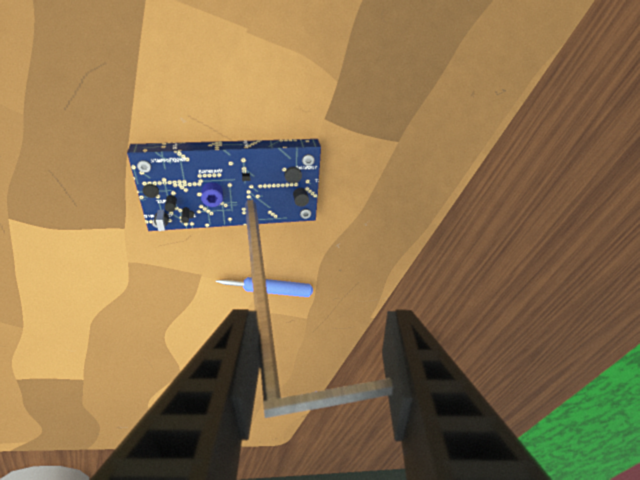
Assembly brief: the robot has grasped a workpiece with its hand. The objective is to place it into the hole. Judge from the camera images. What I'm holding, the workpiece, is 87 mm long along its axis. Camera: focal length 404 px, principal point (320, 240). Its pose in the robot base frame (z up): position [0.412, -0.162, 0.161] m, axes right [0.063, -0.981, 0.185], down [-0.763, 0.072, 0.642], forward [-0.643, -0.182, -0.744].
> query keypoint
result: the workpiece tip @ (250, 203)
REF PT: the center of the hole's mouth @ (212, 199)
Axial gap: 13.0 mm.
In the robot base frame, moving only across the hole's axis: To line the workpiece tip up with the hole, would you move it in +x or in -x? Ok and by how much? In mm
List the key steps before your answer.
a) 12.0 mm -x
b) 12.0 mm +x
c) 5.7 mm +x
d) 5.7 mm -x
Move right ≈ -15.1 mm, along [-0.05, -1.00, 0.00]
Move away from the camera ≈ 6.5 mm, along [-1.00, 0.05, 0.00]
x: -15.1 × -0.05 + 6.5 × -1.0 = -5.7 mm
So: d
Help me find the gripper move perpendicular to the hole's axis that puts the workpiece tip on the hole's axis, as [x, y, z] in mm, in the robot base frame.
[-5.8, 15.4, 0.0]
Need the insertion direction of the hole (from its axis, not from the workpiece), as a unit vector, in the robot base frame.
[0.00, 0.00, -1.00]
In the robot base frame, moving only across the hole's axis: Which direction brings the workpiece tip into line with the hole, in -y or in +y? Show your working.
Move right ≈ -15.1 mm, along [-0.05, -1.00, 0.00]
Move away from the camera ≈ 6.5 mm, along [-1.00, 0.05, 0.00]
y: -15.1 × -1.0 + 6.5 × 0.05 = 15.4 mm
So: +y
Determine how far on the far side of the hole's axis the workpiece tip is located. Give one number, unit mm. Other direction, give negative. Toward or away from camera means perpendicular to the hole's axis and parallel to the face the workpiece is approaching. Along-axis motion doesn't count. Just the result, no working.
-6.5
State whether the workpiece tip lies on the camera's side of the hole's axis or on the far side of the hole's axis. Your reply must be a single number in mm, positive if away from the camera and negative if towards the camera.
-6.5
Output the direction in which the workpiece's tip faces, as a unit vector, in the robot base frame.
[0.01, 0.01, -1.00]
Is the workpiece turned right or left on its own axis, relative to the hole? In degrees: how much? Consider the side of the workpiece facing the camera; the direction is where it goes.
Can't tell exactly from this view: somewhere between 24 deg left and 4 deg right. A closer look or another angle would help.
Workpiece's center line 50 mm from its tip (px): (261, 299)
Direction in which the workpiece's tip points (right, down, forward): [-0.19, -0.65, 0.74]
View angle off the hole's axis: 34 deg
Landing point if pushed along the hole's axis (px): (248, 185)
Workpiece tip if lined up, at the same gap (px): (211, 217)
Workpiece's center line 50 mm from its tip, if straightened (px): (259, 298)
